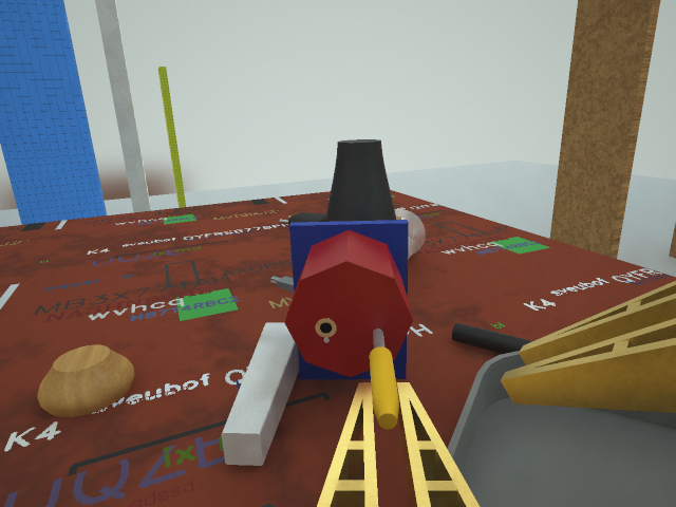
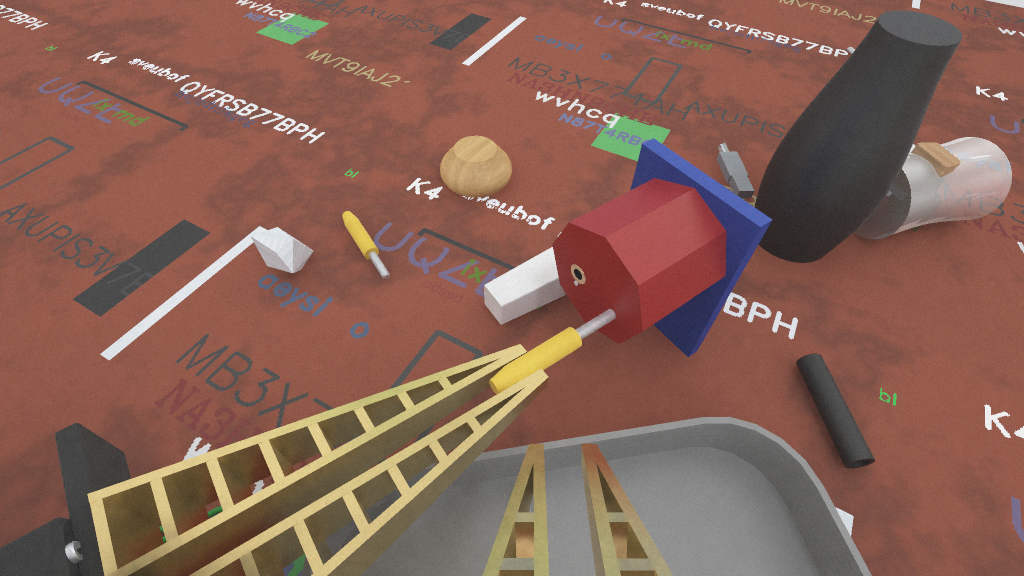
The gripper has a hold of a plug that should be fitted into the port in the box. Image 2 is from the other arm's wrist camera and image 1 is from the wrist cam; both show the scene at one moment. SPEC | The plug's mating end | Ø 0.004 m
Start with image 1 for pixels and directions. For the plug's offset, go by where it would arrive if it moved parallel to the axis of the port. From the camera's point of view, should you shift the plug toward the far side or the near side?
The near side
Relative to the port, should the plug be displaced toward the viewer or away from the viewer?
Toward the viewer
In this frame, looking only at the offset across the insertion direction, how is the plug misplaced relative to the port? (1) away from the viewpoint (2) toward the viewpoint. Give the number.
1
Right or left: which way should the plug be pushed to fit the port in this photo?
It should be pushed to the left.
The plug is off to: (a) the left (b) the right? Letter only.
b
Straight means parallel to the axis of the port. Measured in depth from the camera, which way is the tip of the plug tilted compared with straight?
Away from the camera
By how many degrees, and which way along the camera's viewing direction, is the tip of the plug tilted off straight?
2° away from the camera
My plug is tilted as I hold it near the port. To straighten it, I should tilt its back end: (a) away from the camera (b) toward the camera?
a
